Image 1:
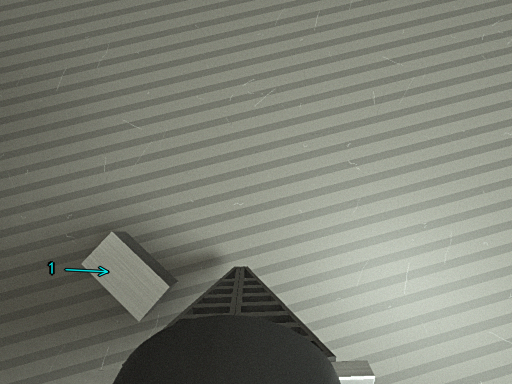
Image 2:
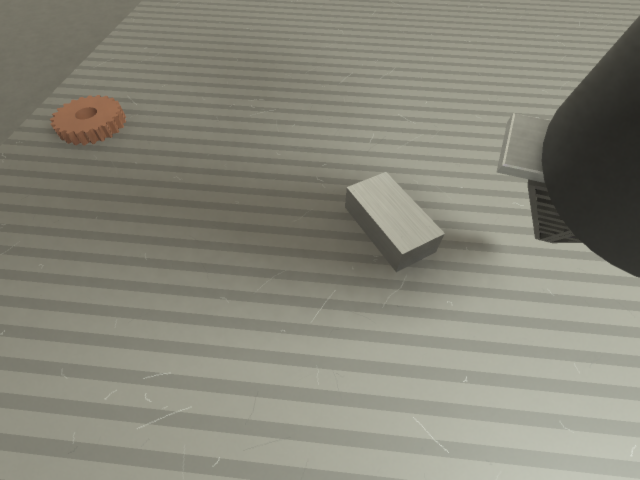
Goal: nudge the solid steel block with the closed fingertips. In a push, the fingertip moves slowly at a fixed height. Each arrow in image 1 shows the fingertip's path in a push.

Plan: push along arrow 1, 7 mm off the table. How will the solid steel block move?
It slides, and turns clockwise by about 10° (seen from above).

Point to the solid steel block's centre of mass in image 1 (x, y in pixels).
[131, 272]
